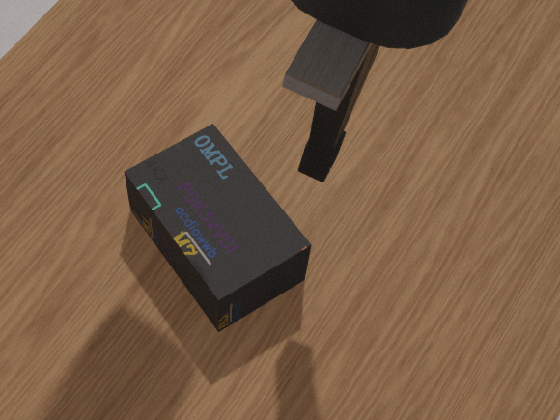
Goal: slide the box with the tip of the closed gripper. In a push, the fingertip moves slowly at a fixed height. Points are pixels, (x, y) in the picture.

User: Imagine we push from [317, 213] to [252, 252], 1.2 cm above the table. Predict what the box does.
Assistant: It slides, and turns clockwise by about 25° (seen from above).
